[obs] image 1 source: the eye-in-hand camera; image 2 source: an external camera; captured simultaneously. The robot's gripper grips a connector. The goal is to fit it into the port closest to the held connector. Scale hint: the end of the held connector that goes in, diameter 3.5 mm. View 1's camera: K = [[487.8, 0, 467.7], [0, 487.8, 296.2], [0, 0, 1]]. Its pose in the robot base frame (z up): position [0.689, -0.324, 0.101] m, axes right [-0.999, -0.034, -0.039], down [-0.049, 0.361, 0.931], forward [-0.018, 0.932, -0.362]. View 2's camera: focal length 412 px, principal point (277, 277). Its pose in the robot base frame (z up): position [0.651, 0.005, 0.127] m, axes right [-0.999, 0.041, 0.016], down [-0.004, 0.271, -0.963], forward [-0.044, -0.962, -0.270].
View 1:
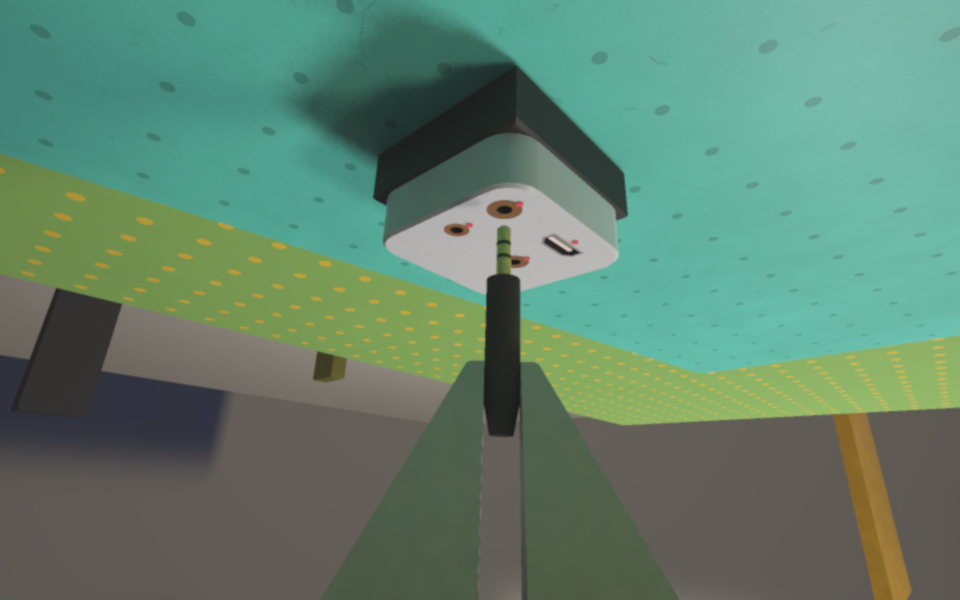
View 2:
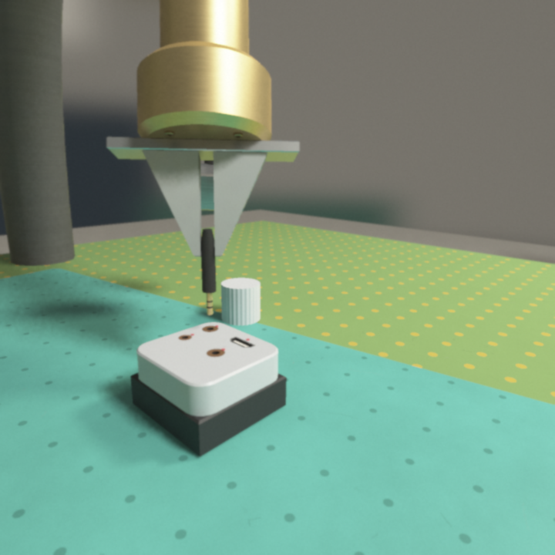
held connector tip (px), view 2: (209, 314)
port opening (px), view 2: (210, 328)
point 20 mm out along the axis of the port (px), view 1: (503, 281)
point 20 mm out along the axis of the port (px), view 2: (209, 295)
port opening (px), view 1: (504, 209)
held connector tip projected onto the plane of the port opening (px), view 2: (210, 326)
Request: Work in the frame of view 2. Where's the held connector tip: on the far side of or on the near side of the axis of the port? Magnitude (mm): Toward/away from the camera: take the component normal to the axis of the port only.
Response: 4 mm to the far side
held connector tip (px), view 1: (504, 227)
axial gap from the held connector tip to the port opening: 7 mm
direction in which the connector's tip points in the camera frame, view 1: [0.04, -0.93, 0.36]
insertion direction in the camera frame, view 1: [0.04, -0.93, 0.36]
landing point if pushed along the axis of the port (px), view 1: (504, 201)
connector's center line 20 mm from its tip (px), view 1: (503, 304)
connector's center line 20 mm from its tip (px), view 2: (208, 281)
